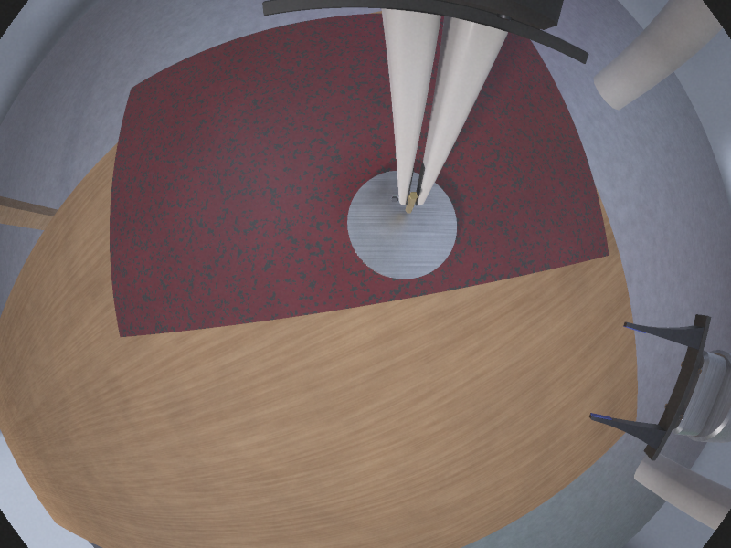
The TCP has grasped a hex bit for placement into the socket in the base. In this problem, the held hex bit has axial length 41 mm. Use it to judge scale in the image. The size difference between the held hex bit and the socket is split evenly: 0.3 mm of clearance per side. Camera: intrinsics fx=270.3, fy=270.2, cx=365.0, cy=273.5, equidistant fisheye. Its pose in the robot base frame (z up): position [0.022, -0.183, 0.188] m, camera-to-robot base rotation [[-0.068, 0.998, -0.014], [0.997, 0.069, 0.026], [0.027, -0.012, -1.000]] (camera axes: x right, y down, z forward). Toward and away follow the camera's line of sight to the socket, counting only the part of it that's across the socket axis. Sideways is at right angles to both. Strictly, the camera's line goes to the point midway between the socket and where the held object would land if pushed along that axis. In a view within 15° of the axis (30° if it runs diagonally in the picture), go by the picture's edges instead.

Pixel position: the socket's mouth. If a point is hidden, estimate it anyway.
(395, 198)
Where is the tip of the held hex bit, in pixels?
(408, 210)
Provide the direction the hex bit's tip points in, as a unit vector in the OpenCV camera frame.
[0.10, -0.05, 0.99]
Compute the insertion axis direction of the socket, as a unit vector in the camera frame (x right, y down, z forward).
[-0.03, 0.01, 1.00]
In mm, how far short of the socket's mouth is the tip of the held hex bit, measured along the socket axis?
7.3 mm
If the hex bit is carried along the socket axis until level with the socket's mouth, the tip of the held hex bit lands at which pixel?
(406, 212)
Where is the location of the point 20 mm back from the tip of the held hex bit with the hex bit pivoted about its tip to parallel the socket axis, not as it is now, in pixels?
(414, 202)
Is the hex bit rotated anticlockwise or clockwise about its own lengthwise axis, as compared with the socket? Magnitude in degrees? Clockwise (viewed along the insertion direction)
Can't tell exactly from this view: probably between 22° clockwise and 14° anticlockwise. A closer look or another angle would help.
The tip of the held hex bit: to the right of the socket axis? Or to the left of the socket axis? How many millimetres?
11.8 mm right
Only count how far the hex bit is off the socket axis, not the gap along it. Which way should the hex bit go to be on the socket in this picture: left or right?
left
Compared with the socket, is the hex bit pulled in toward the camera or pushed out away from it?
Pulled in
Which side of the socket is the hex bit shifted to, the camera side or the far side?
The camera side, 4.2 mm.
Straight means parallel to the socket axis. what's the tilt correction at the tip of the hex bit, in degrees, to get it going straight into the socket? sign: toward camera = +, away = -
+7°
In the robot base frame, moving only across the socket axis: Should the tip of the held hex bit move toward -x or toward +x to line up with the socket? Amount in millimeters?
9.1 mm -x
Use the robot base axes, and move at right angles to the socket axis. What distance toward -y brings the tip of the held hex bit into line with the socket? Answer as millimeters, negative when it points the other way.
8.6
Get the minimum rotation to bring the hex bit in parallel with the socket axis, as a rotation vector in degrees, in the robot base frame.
[-7, -4, 0]
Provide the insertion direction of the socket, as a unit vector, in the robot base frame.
[0.00, 0.00, -1.00]
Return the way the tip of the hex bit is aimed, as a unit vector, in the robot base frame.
[-0.07, 0.12, -0.99]
